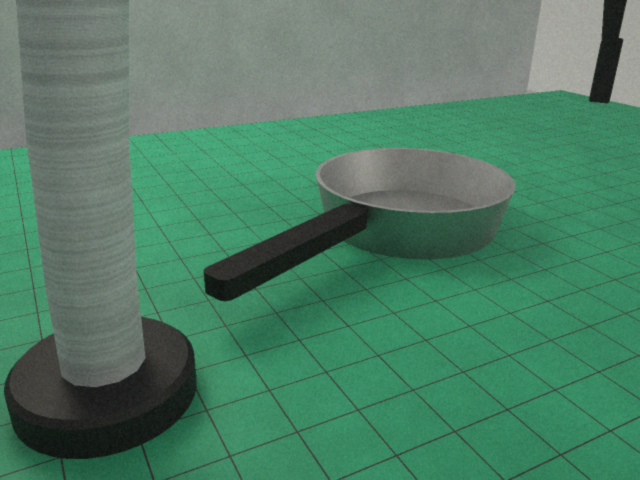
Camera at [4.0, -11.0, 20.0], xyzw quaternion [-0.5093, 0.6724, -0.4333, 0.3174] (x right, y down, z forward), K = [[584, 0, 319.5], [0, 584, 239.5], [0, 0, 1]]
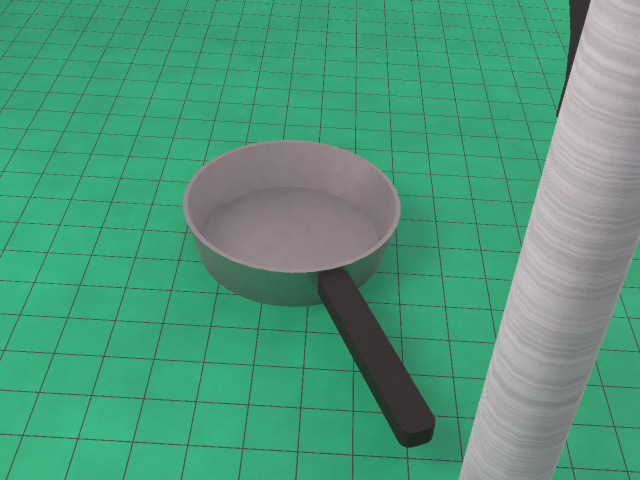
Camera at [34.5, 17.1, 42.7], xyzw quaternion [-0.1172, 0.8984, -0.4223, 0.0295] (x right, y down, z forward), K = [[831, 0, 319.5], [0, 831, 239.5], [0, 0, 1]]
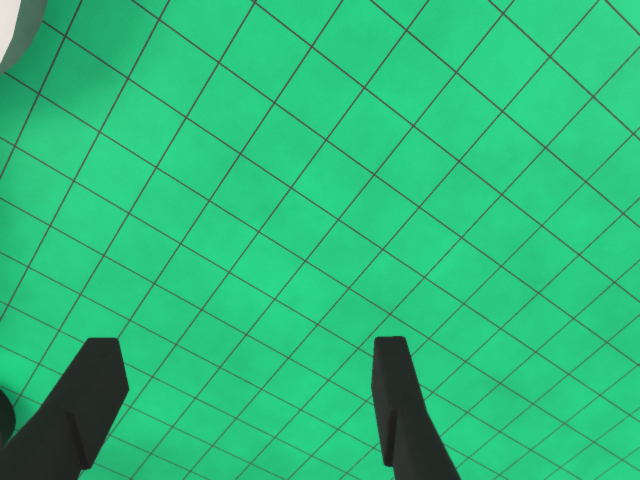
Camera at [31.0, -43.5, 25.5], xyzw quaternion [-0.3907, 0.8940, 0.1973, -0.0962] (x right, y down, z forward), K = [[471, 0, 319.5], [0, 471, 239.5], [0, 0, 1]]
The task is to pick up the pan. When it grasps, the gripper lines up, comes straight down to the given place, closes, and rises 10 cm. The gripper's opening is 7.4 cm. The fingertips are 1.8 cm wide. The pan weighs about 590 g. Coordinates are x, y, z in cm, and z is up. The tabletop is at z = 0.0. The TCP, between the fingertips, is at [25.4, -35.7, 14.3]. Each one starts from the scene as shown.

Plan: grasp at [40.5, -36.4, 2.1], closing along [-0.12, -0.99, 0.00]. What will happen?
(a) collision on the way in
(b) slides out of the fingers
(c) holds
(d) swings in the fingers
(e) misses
d

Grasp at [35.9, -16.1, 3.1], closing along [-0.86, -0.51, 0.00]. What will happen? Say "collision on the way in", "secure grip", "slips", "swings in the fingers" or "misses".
swings in the fingers
